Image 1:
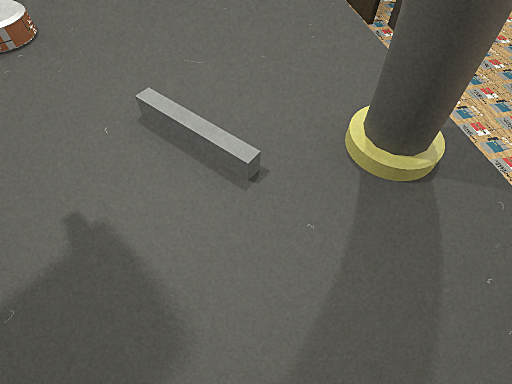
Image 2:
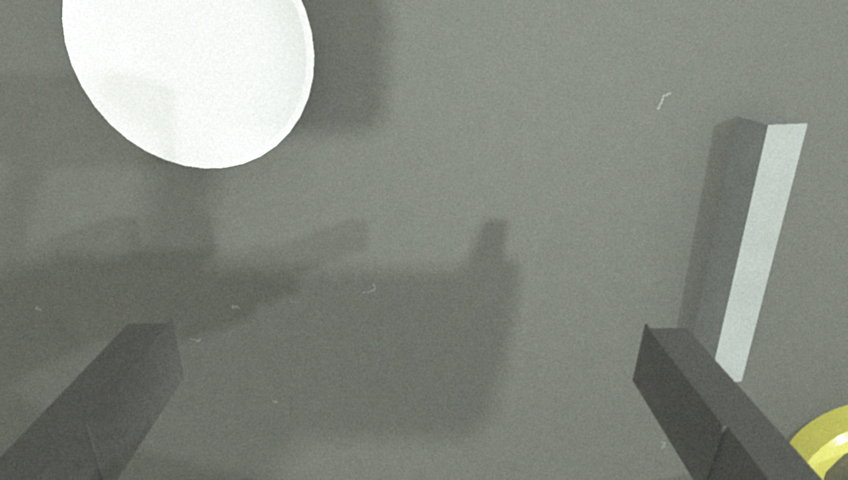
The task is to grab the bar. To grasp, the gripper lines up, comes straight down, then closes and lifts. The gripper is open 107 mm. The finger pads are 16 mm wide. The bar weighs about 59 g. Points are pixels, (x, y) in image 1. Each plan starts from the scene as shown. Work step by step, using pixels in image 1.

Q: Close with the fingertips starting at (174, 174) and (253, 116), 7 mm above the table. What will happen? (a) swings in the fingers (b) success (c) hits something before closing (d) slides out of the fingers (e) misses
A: Way in: clear.
The fingers overlap it by 17 mm from their tips.
Width at the pads: 19 mm
Once gripped, the pads press on it head-on.
Weight: about 59 g
Center of mass: (195, 131), 24 mm horizontally from the middle of where it's gripped
The pads can hold that.
Answer: b

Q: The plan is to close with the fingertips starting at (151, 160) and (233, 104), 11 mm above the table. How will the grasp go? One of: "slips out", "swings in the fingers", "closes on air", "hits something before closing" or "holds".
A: Way in: clear.
The fingers overlap it by 13 mm from their tips.
Width at the pads: 18 mm
Once gripped, the pads press on it head-on.
Weight: about 59 g
Center of mass: (195, 131), 1 mm horizontally from the middle of where it's gripped
The pads can hold that.
Answer: holds

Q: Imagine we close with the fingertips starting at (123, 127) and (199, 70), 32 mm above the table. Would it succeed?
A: Way in: clear.
Between the pads: nothing. They close 8 mm short of it.
Answer: No.

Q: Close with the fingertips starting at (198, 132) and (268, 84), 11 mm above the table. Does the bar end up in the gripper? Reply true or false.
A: Way in: a finger hits the bar at (201, 126).
Answer: false

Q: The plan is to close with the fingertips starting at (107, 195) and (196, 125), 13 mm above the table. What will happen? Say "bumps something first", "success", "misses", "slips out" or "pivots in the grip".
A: Way in: a finger hits the bar at (189, 114).
Answer: bumps something first
